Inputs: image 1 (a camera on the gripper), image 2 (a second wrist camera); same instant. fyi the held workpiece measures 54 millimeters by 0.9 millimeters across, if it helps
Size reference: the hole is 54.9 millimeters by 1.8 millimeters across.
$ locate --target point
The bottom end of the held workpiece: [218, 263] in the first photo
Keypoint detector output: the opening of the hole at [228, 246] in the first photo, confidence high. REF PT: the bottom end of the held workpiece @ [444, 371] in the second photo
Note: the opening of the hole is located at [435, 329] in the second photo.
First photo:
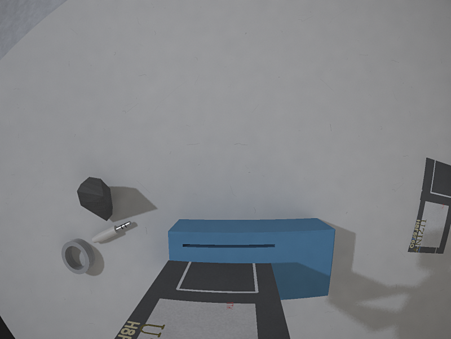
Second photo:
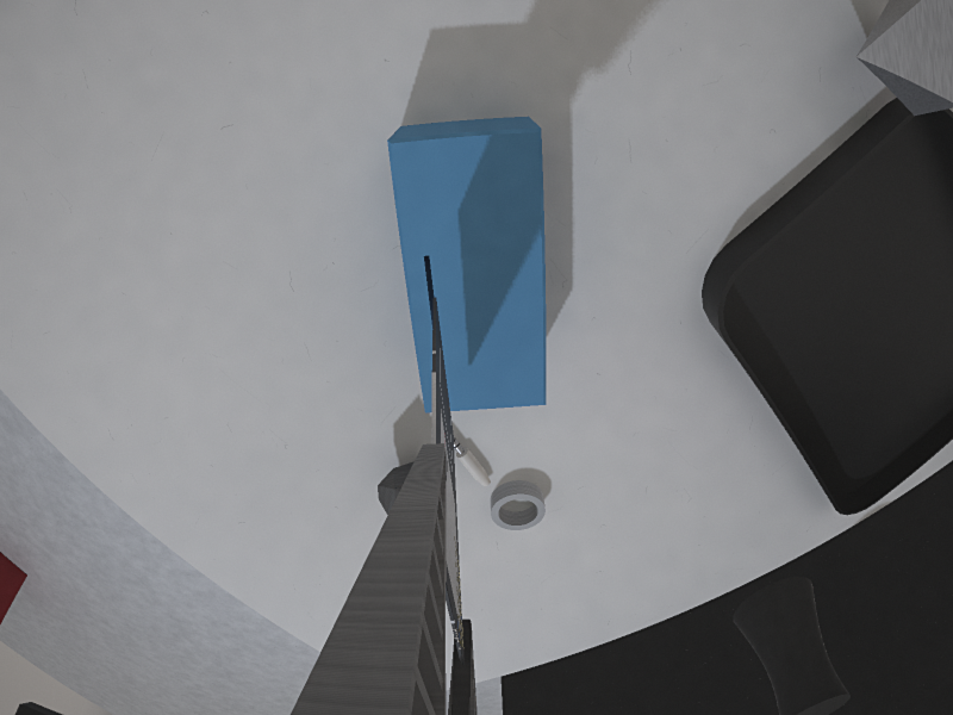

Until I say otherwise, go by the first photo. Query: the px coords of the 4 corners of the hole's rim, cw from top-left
[183, 243], [274, 244], [274, 247], [183, 246]

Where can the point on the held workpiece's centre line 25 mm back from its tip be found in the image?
[214, 286]

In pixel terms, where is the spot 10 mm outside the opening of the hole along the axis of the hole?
[228, 251]

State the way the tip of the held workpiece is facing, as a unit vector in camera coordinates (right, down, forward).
[0.06, -0.06, 1.00]

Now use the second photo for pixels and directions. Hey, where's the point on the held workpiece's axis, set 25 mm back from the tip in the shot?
[445, 422]

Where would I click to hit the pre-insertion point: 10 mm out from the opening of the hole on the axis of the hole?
[433, 344]

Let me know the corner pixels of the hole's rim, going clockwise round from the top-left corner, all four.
[423, 257], [429, 257], [445, 393], [440, 393]

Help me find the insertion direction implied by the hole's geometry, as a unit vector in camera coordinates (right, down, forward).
[-0.01, -0.52, 0.85]

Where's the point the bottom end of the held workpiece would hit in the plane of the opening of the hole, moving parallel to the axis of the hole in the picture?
[446, 341]

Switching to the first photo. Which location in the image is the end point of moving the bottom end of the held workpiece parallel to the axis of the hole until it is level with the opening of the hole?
[220, 251]

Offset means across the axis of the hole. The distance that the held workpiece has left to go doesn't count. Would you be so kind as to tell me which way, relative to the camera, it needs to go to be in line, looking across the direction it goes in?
Toward the camera

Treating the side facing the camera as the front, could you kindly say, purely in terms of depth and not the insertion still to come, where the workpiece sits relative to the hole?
Behind it

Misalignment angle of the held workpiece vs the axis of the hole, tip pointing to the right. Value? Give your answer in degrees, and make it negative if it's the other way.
2

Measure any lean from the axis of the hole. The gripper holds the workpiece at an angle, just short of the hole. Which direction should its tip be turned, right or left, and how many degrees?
Left, 2 degrees

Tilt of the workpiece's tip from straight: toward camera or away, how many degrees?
Toward, 3°

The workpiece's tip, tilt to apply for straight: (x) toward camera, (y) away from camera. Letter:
y

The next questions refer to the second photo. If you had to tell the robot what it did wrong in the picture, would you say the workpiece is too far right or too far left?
I'd say it's too far right.

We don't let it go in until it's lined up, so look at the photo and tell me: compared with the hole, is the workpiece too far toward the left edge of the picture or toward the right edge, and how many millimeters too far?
Toward the right edge, 4 mm
